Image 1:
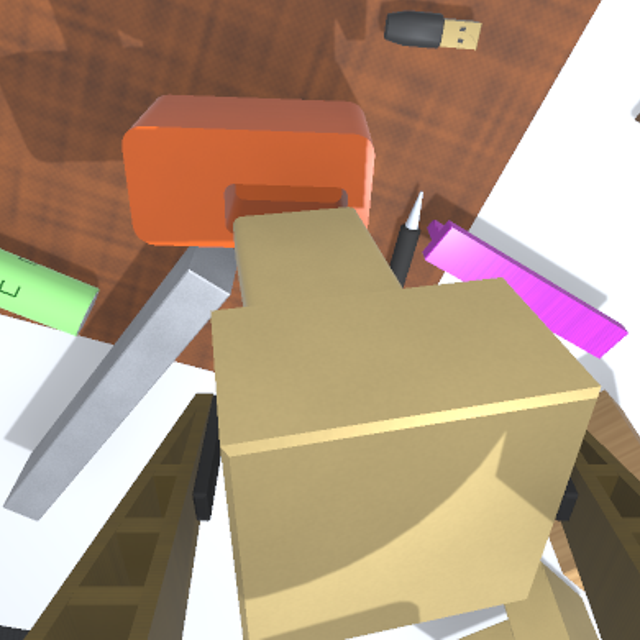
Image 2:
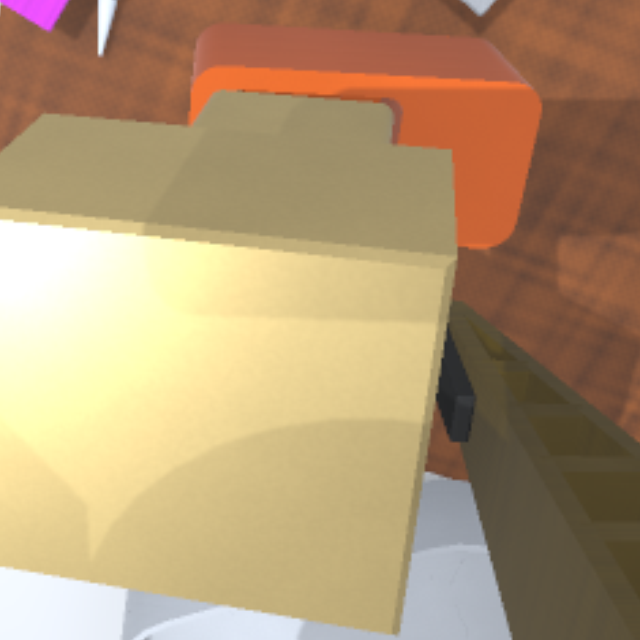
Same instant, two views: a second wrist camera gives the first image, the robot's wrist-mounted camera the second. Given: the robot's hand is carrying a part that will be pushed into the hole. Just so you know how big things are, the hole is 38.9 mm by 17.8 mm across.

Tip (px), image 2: (298, 134)
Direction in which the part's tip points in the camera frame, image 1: [-0.20, -0.49, 0.85]
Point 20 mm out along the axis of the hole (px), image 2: (318, 168)
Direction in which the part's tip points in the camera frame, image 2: [0.19, -0.44, 0.87]
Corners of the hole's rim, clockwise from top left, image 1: (223, 183), (348, 187), (345, 237), (225, 233)
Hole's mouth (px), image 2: (310, 132)
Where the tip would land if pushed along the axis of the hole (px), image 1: (297, 220)

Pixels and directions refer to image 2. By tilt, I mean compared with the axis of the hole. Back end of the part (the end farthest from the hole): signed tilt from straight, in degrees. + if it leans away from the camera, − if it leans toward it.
-3°

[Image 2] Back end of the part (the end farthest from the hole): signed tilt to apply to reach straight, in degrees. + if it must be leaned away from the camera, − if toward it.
3°

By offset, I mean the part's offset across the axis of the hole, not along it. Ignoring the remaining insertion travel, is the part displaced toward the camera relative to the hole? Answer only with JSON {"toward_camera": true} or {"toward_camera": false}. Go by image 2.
{"toward_camera": true}

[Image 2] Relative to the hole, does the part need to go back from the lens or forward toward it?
Back from the lens, 4.2 mm.
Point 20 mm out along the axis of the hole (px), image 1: (283, 242)
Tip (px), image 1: (296, 236)
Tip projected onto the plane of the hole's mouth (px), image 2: (295, 117)

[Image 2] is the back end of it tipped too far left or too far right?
left

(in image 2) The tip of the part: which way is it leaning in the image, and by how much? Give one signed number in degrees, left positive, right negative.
-11°

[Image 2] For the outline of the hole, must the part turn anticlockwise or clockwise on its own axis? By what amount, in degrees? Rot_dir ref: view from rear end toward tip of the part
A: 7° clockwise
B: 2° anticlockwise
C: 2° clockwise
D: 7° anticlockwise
C
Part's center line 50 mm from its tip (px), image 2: (258, 243)

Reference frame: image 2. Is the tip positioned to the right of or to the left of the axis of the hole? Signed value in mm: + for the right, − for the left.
-2.6

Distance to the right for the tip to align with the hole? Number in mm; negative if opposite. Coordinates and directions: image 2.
2.6
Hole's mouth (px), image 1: (285, 211)
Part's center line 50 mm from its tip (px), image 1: (334, 339)
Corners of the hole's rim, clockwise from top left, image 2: (224, 89), (404, 99), (393, 174), (219, 165)
